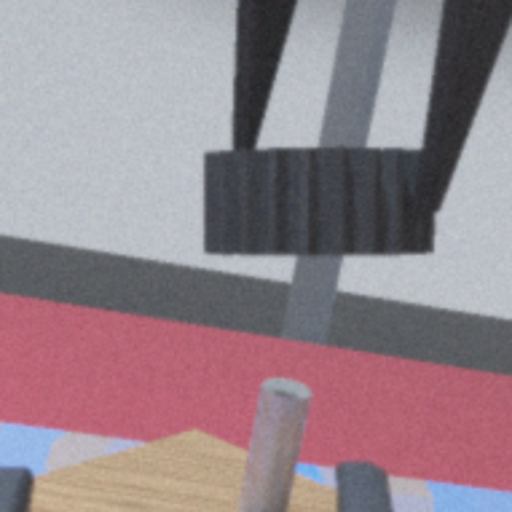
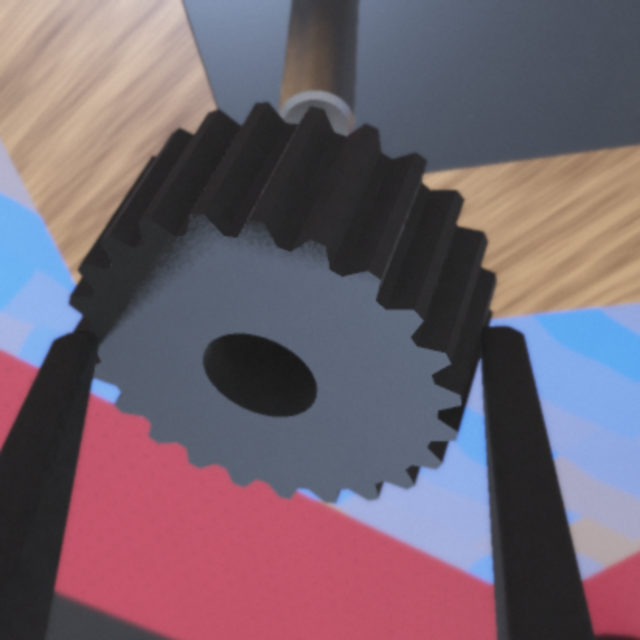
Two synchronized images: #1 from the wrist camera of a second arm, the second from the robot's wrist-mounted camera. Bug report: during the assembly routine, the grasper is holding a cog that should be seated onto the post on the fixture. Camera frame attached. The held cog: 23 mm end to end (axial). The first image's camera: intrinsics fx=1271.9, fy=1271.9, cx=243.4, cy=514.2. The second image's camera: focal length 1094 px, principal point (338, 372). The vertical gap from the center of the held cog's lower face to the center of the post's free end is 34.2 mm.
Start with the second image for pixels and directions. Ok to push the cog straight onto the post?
Not yet. Tilt the cog's tail end 15° right, pivoting on its leading end. Then slide it straight on.
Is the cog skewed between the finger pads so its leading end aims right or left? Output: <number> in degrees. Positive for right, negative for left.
15
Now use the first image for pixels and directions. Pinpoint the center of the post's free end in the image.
(287, 385)
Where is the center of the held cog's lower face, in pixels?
(318, 253)
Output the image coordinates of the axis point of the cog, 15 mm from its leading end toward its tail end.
(319, 188)
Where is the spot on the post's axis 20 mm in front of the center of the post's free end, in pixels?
(302, 308)
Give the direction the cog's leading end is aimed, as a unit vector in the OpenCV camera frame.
[0.00, 0.97, 0.23]
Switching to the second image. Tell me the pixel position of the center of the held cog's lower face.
(311, 263)
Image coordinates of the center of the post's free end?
(315, 127)
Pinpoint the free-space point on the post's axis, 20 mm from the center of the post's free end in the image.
(309, 204)
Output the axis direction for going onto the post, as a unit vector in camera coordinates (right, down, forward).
[0.03, -0.75, 0.66]
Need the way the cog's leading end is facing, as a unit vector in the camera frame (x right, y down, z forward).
[0.29, -0.72, 0.63]
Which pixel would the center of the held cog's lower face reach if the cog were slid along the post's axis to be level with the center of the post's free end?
(321, 124)
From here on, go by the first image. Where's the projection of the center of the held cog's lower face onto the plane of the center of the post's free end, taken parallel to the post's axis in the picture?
(292, 386)
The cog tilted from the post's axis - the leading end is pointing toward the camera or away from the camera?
Toward
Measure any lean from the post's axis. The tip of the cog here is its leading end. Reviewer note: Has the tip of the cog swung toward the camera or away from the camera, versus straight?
The tip has swung 10° toward the camera.
